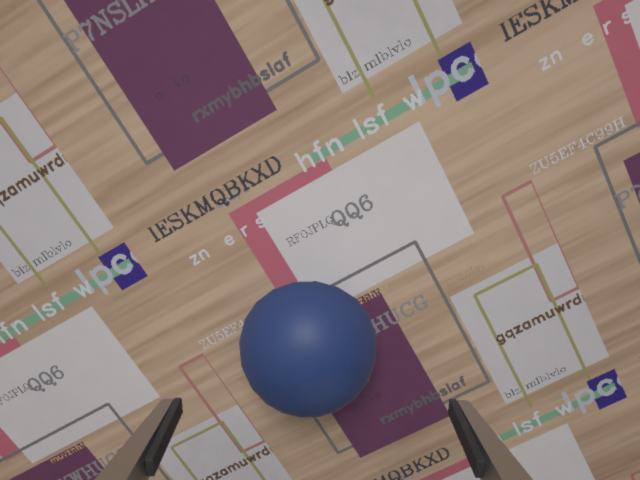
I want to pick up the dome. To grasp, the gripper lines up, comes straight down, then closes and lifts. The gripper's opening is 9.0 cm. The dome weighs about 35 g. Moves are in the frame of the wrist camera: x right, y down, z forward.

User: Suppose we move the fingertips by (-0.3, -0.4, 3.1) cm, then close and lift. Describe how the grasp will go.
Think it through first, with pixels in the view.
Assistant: Open fingertips: (197, 367) and (419, 368)
Their height above the table: 1.9 cm
Way in: clear.
The fingers overlap it by 1.1 cm from their tips.
They meet a corner or a slope.
That's too steep for friction to hold.
Answer: It slips out of the fingers as they lift.
